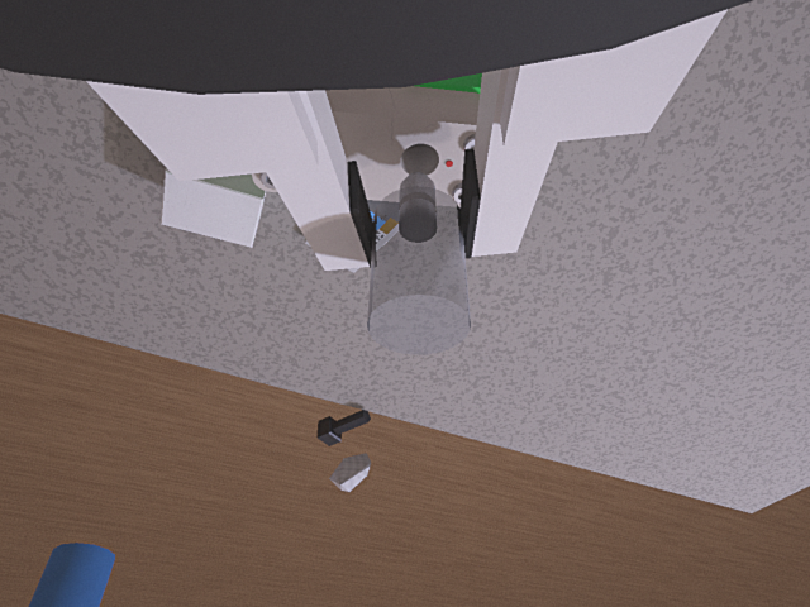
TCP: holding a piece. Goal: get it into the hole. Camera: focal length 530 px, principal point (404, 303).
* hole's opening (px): (419, 160)
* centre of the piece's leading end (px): (417, 182)
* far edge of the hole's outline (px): (421, 176)
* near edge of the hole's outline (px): (418, 143)
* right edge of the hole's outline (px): (439, 158)
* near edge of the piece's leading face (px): (416, 172)
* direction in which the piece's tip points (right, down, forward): [0.01, -0.79, 0.61]
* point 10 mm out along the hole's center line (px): (421, 183)
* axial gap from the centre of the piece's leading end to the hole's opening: 6.2 mm
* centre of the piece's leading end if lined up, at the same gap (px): (421, 174)
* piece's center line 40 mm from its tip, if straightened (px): (426, 294)
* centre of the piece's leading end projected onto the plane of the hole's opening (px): (416, 168)

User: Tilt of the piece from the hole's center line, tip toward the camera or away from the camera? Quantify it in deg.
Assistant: toward, 2.9°

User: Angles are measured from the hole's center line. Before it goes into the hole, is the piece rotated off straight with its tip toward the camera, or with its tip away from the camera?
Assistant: It's rotated with its tip toward the camera.

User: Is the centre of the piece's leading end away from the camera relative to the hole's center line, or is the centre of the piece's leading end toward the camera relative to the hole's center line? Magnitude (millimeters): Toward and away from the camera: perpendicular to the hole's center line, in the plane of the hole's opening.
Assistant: away, 2.3 mm

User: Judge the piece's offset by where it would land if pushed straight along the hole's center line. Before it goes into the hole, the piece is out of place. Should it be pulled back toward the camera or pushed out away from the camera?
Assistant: Pulled back

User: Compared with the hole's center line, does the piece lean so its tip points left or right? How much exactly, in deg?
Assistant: right, 2.5°

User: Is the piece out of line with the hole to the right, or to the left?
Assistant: left
